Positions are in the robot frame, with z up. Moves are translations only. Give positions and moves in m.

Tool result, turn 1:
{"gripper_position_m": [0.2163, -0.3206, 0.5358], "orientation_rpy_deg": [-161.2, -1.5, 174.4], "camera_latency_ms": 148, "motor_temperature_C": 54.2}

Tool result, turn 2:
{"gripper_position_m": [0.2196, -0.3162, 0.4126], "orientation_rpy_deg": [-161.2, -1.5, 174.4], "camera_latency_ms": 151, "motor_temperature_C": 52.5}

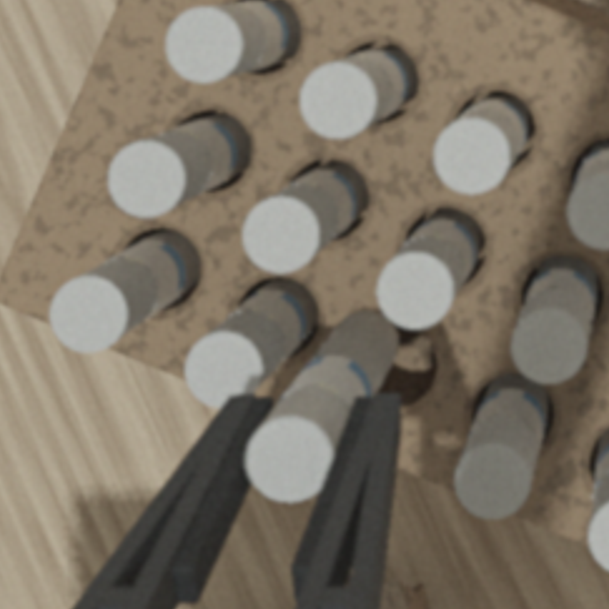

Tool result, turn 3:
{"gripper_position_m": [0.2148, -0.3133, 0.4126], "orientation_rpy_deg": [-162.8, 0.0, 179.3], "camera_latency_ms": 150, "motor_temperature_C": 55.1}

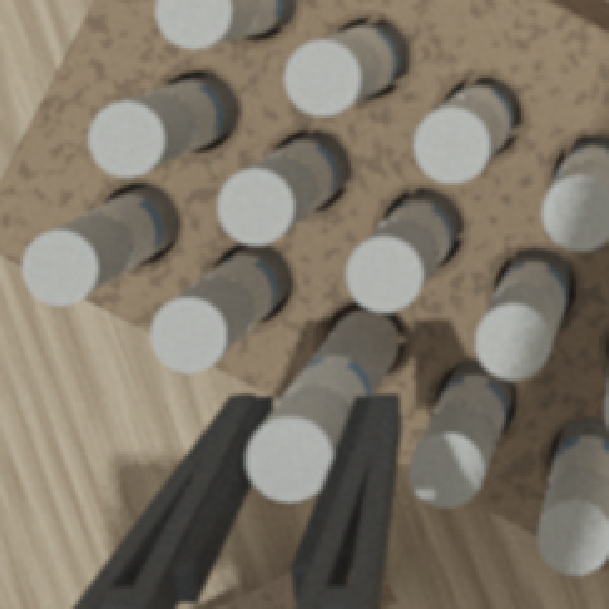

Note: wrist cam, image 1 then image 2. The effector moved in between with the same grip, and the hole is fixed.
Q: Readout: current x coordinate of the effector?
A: 0.2148
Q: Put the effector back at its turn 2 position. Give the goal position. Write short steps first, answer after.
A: Now at [0.2148, -0.3133, 0.4126]
Move by [0.0048, -0.0029, 0.0000]
x: 0.2148 + 0.0048 = 0.2196
y: -0.3133 - 0.0029 = -0.3162
z: 0.4126 + 0.0000 = 0.4126
Answer: [0.2196, -0.3162, 0.4126]
